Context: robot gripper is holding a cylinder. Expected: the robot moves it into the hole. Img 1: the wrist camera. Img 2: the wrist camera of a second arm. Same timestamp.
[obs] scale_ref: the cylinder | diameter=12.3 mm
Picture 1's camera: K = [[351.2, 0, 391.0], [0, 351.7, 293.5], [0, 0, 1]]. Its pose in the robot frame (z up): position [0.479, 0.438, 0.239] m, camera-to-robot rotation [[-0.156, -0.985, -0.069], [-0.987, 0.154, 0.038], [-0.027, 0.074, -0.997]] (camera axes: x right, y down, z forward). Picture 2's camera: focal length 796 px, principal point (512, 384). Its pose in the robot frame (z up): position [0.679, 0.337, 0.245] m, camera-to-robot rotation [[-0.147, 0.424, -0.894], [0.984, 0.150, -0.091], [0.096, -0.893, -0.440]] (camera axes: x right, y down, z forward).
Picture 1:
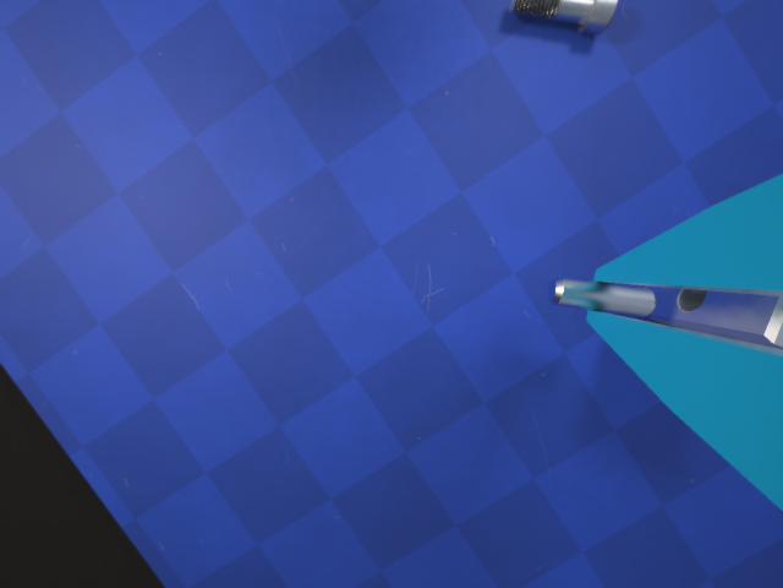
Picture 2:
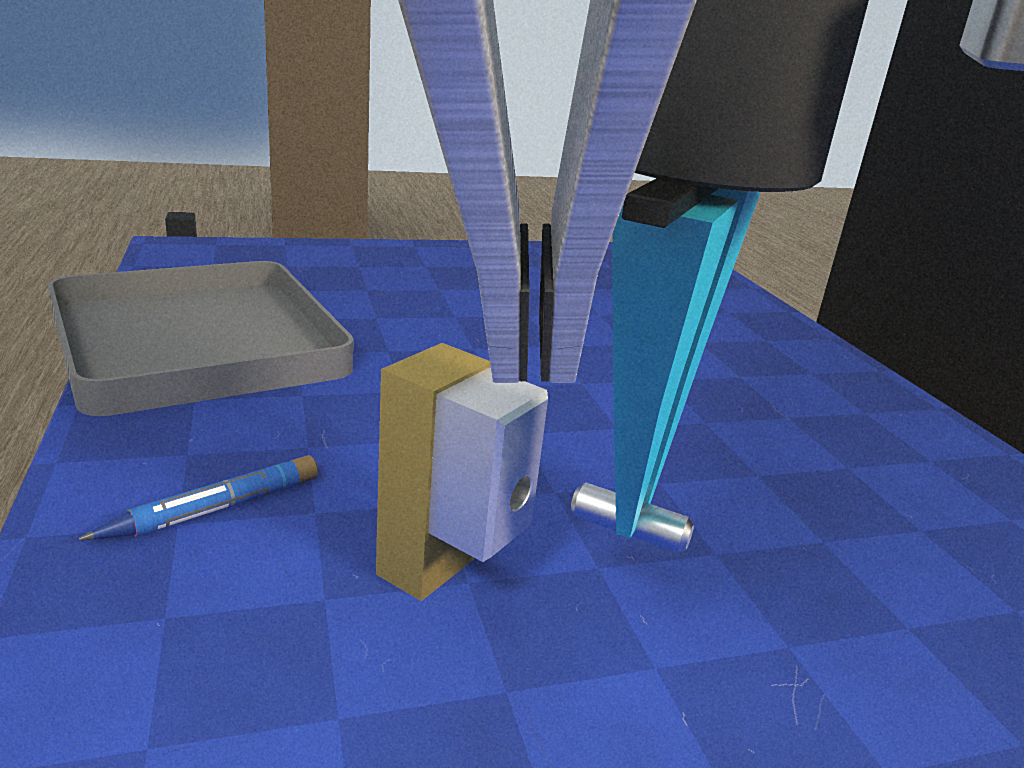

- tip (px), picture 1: (648, 303)
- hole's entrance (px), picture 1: (691, 296)
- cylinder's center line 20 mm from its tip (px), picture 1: (600, 296)
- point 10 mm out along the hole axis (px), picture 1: (668, 289)
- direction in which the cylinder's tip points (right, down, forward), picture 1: [0.99, 0.14, -0.01]
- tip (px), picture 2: (575, 497)
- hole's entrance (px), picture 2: (521, 493)
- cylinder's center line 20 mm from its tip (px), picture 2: (630, 516)
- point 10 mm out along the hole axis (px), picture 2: (545, 504)
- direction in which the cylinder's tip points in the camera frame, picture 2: [-0.90, -0.27, 0.35]
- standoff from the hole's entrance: 17 mm
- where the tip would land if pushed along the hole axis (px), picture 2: (534, 479)
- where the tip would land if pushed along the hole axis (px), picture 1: (687, 315)

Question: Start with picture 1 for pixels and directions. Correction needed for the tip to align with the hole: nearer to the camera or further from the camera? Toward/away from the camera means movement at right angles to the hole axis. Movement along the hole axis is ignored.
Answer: further

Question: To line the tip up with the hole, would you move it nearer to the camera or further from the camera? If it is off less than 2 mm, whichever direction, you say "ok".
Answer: further

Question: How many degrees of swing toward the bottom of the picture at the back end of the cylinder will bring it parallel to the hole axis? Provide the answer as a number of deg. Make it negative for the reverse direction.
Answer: -9
